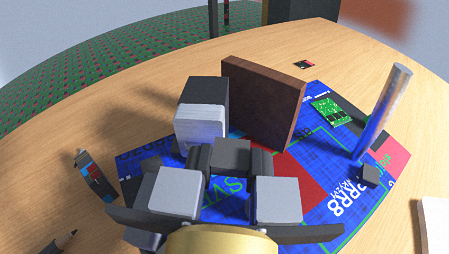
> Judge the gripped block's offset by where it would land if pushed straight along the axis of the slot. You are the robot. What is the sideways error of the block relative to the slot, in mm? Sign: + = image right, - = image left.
+23.5 mm

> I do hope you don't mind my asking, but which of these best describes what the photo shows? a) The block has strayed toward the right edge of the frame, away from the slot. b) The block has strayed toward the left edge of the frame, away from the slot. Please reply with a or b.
a

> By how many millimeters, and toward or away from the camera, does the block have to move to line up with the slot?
22.2 mm away from the camera.

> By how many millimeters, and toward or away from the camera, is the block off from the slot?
22.2 mm toward the camera.

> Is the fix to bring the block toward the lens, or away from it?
Away from the lens, 22.2 mm.
